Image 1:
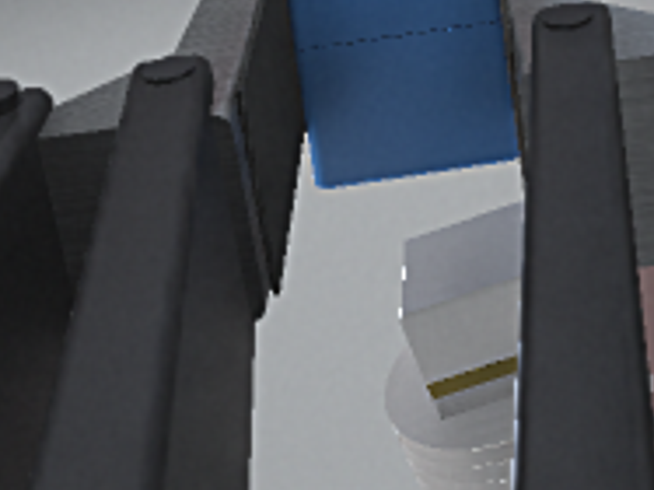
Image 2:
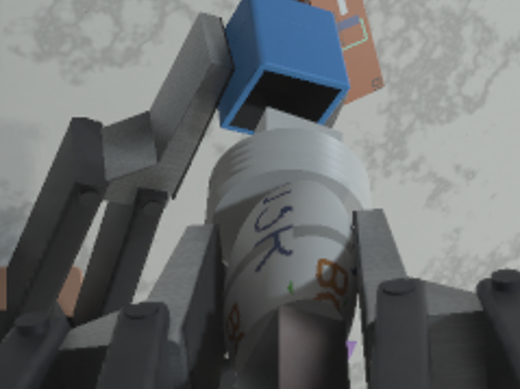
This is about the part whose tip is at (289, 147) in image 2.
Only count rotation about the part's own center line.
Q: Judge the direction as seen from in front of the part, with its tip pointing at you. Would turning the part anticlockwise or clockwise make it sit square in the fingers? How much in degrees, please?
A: clockwise, 28 degrees
